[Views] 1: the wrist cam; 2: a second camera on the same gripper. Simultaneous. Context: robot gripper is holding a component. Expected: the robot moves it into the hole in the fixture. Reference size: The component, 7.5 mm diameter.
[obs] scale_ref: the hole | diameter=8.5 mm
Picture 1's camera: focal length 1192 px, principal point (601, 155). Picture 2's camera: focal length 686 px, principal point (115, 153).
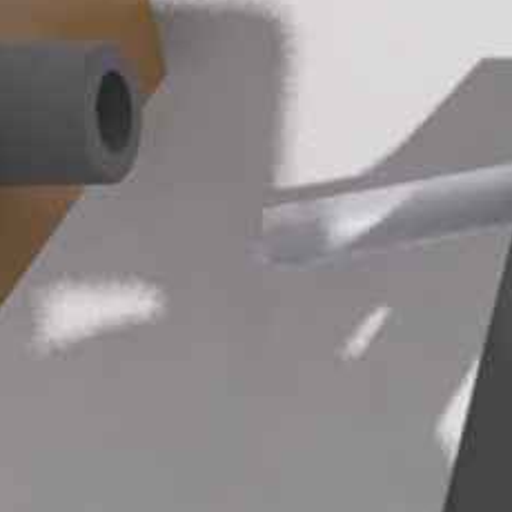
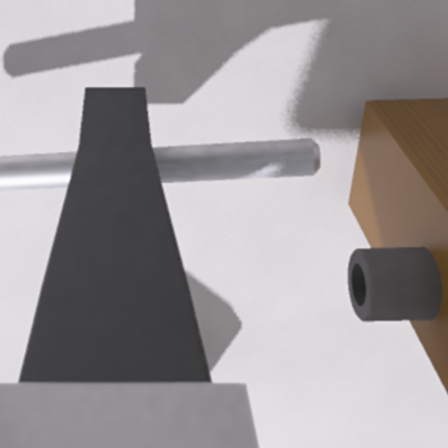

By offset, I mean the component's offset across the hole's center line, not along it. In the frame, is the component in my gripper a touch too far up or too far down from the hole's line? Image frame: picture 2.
up
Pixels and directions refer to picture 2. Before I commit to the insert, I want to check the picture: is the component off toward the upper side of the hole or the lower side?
It's off toward the upper side in the picture.
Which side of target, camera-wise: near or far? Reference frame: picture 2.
Near.
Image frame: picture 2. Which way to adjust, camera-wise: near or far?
Far.
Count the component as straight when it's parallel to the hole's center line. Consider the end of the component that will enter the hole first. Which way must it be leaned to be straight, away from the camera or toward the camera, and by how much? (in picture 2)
Away from the camera, 9°
